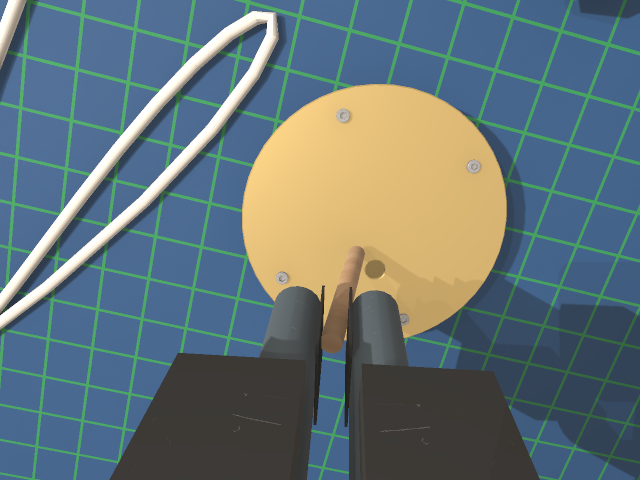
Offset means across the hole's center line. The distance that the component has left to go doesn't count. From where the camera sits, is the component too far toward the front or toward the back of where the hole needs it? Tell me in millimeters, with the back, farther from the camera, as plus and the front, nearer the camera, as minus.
-9.5 mm
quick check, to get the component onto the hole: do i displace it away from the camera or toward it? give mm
away from the camera, 9.5 mm
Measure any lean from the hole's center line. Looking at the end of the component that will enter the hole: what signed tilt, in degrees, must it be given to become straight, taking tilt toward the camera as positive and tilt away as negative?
-3°
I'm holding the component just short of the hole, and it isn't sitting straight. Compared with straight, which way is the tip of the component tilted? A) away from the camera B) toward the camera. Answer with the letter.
B
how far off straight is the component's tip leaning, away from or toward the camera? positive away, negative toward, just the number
-3°
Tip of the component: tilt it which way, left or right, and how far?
14° to the left
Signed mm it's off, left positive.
4.1 mm
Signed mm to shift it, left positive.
-4.1 mm
